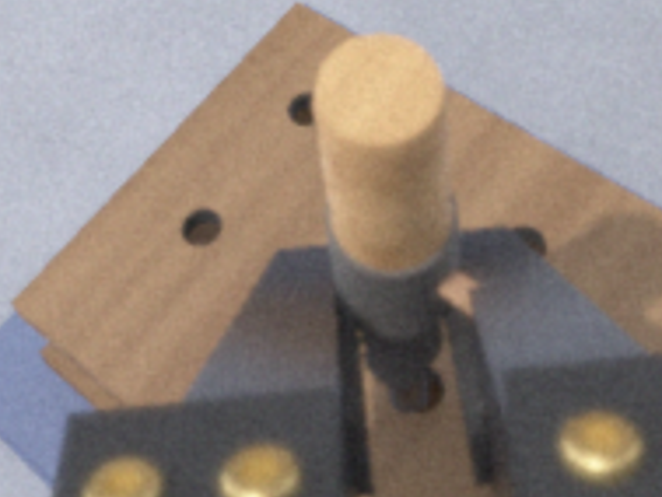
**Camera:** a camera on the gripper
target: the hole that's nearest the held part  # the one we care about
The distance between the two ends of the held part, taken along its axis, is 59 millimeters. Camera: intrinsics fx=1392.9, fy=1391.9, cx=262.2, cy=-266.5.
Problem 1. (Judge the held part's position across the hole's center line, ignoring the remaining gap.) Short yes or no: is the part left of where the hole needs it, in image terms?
Yes
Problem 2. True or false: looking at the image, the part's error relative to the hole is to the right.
False
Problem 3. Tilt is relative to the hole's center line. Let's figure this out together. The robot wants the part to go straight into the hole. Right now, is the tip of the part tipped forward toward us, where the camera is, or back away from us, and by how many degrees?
Back away from us, 5 degrees.
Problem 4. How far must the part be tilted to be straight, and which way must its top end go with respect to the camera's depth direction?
5 degrees, top end away from the camera
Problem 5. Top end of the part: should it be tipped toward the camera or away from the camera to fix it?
away
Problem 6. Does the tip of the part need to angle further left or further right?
Further right
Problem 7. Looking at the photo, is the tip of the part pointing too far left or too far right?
It's pointing too far left.
